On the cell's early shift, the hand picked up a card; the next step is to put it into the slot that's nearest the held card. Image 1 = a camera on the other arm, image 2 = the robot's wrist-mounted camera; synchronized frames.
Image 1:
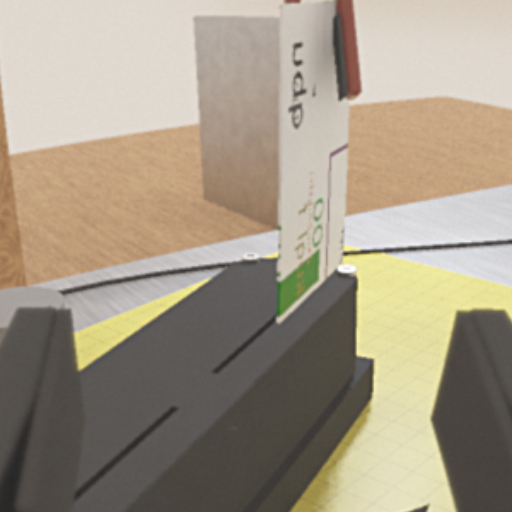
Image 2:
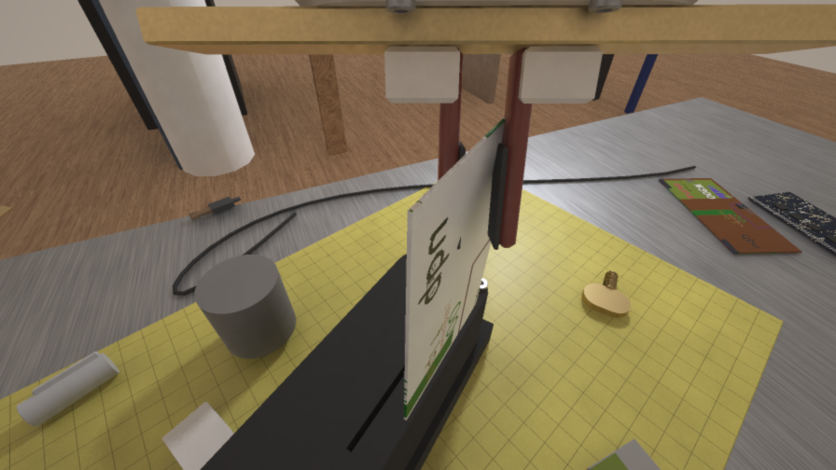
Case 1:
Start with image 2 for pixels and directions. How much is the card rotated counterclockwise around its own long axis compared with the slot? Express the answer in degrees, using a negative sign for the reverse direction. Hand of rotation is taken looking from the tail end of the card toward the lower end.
0.9
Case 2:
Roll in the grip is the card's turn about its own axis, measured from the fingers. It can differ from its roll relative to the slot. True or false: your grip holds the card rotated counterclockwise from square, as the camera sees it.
False
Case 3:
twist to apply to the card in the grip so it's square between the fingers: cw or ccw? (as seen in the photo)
ccw
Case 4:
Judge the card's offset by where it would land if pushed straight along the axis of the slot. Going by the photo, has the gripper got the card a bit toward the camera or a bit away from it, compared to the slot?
A bit away from the camera, 5 mm.
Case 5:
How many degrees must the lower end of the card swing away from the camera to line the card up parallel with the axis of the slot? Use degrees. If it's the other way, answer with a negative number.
-1.3
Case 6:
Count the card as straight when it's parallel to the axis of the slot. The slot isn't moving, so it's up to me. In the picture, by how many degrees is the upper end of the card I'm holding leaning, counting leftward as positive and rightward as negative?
-1.9°
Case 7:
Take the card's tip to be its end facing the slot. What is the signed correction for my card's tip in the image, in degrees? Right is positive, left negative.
1.9°
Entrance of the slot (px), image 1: [257, 334]
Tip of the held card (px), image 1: [312, 290]
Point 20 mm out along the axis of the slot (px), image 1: [255, 272]
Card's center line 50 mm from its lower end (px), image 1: [317, 127]
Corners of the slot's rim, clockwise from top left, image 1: [210, 372], [289, 302], [295, 303], [217, 373]
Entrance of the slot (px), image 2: [396, 381]
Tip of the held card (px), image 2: [444, 353]
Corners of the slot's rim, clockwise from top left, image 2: [430, 327], [435, 329], [351, 451], [346, 447]
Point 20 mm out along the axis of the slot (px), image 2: [394, 353]
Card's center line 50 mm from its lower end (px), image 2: [460, 262]
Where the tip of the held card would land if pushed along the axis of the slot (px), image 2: [443, 368]
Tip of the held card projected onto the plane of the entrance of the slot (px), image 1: [312, 324]
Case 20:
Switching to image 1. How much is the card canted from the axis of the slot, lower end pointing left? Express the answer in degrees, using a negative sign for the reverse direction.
2.1
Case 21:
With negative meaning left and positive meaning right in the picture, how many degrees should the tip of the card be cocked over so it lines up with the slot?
2.1°
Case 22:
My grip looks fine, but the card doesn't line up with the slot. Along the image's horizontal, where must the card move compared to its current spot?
To the left of it.
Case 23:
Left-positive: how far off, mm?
-17 mm
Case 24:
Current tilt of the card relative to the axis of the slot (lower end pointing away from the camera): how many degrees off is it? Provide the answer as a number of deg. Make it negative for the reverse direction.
1.1
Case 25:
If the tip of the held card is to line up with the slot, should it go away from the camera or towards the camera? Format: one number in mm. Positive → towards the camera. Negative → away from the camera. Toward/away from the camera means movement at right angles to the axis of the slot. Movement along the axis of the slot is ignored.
8
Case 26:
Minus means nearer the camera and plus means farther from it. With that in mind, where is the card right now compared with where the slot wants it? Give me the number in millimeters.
+8 mm
